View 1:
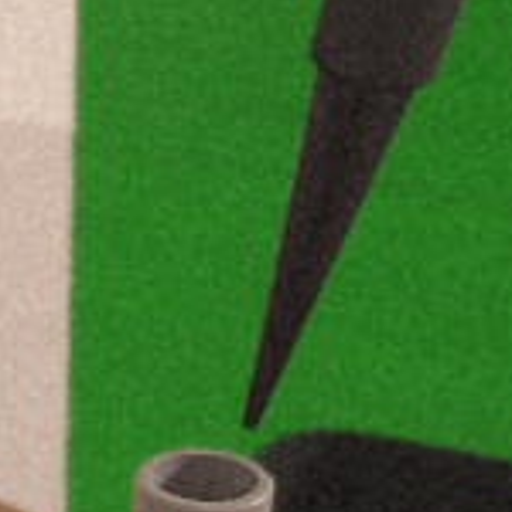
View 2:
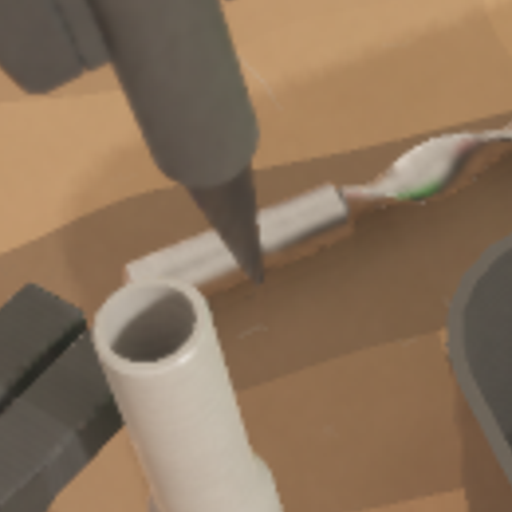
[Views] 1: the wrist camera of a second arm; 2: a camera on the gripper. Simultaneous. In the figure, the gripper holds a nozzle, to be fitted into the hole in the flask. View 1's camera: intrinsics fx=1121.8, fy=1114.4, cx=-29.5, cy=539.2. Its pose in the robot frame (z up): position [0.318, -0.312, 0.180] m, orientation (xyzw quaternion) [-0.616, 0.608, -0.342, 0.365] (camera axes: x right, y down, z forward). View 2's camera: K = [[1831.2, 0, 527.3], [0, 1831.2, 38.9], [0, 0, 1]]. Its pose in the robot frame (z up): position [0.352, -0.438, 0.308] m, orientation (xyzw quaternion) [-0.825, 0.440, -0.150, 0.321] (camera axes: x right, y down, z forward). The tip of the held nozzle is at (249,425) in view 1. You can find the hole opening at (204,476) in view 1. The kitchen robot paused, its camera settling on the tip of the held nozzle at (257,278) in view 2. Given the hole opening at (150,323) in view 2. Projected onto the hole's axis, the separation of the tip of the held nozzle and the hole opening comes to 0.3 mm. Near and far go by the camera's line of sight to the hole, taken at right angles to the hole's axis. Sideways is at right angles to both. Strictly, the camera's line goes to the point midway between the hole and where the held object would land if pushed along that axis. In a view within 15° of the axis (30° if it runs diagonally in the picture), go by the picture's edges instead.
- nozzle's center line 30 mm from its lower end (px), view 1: (340,153)
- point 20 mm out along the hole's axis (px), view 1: (222,280)
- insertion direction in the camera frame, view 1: [0.02, 0.87, 0.50]
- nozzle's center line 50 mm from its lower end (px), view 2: (183,81)
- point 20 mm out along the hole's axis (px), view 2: (115,221)
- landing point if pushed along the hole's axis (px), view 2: (257,279)
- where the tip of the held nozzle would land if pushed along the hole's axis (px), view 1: (248,428)
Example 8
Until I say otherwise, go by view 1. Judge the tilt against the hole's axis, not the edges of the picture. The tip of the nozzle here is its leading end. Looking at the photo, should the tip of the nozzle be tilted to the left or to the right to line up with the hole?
To the right.
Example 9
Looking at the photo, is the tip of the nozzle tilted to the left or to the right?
To the left.
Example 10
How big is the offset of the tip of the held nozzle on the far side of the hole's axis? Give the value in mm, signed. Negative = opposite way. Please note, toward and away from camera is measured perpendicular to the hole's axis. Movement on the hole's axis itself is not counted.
13
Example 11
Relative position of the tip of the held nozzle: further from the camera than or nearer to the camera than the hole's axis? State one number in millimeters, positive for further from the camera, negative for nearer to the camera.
13
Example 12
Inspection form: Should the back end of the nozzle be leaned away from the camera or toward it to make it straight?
The back end should be leaned 8° away from the camera.
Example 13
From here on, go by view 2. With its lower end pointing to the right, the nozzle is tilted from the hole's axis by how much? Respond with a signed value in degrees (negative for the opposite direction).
3
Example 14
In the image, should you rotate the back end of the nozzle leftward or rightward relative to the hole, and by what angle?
Rightward, 3°
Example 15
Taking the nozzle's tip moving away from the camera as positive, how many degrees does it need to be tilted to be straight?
-12°
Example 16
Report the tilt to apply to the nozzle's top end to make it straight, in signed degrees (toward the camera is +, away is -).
-12°
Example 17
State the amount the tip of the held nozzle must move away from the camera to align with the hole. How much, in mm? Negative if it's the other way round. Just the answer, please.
-1
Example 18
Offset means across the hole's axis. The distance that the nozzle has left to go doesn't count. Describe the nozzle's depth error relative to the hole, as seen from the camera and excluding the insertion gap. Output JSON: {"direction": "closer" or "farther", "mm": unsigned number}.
{"direction": "farther", "mm": 1}
